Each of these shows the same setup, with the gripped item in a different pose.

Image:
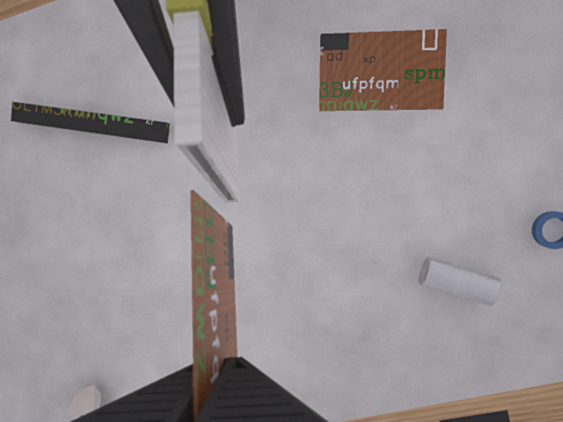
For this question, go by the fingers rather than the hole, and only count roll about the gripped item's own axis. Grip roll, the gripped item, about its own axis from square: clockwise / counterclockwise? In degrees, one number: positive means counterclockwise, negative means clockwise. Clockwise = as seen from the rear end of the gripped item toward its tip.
0

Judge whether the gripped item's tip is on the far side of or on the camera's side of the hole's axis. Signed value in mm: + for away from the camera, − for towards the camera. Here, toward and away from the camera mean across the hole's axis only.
0
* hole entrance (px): [215, 181]
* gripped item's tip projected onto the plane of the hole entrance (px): [215, 180]

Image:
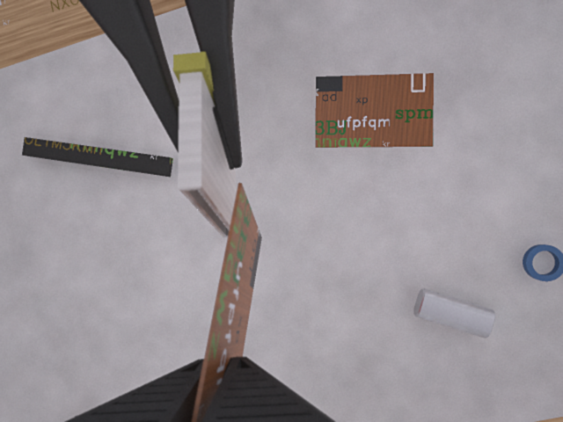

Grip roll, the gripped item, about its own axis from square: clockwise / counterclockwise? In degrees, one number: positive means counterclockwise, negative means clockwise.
0

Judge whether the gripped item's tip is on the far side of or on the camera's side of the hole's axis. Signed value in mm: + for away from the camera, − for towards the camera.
-8
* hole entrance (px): [214, 218]
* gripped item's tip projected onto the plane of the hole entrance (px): [252, 210]
